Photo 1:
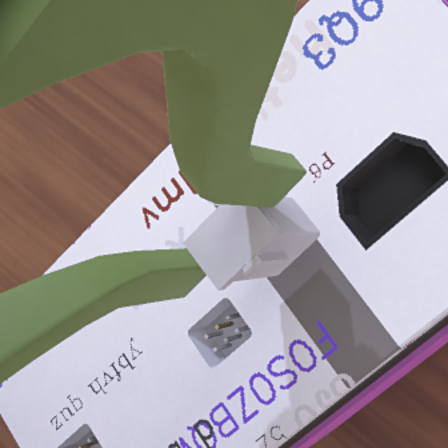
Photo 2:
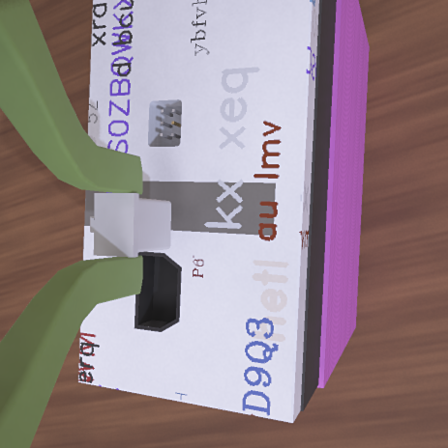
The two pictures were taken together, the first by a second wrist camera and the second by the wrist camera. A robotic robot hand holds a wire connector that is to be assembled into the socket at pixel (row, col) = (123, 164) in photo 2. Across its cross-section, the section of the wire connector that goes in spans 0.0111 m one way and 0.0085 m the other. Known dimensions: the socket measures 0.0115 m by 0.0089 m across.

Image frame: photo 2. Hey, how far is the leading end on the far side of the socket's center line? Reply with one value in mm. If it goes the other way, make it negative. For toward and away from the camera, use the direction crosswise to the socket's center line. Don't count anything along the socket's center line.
-7.3
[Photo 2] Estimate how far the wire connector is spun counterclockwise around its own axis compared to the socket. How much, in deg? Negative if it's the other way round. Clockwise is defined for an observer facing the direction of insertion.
1
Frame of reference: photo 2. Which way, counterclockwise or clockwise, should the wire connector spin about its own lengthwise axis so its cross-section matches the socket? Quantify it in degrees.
Clockwise, 1 degree
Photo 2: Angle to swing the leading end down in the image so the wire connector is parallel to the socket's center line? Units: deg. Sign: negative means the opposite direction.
0
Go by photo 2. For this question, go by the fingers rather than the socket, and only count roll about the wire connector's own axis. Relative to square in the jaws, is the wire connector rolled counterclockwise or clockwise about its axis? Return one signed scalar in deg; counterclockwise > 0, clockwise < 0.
-1
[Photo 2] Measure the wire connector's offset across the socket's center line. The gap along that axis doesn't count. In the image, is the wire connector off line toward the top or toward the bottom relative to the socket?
Toward the bottom
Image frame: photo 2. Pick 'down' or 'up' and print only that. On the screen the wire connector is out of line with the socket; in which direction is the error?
down
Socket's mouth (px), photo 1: (219, 333)
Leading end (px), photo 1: (283, 236)
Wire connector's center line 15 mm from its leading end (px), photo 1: (241, 237)
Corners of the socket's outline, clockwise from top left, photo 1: (185, 332), (226, 295), (254, 334), (211, 370)
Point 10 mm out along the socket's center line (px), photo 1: (190, 340)
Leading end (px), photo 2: (154, 224)
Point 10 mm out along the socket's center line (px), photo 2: (146, 115)
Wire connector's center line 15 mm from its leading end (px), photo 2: (122, 224)
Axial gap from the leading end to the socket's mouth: 9.3 mm
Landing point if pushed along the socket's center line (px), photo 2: (171, 224)
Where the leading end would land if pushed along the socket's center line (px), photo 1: (305, 236)
